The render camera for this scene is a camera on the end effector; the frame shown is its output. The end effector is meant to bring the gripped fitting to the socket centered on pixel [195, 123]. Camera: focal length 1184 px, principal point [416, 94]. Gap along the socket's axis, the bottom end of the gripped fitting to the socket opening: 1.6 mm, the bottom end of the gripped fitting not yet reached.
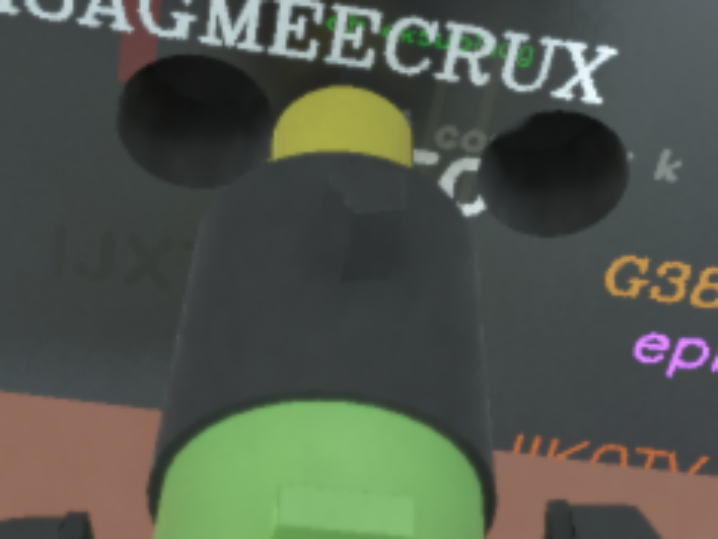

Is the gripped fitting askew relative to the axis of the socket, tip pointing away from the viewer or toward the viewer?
Toward
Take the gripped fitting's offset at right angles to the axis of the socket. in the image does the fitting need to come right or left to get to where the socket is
left
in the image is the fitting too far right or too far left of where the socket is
too far right
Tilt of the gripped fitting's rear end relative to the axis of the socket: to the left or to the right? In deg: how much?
Right, 1°
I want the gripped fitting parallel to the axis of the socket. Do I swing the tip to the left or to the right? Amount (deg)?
Right, 1°
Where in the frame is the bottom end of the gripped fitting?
[343, 141]
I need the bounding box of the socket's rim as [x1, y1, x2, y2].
[115, 54, 274, 188]
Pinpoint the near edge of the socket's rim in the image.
[204, 55]
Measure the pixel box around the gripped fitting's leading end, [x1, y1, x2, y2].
[277, 86, 409, 191]
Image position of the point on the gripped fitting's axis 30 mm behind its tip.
[325, 458]
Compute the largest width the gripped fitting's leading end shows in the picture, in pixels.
133 px
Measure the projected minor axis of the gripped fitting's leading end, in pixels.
104 px
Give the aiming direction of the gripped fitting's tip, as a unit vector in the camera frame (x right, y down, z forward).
[-0.02, -0.58, 0.81]
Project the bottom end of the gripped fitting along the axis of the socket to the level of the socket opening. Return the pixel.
[344, 130]
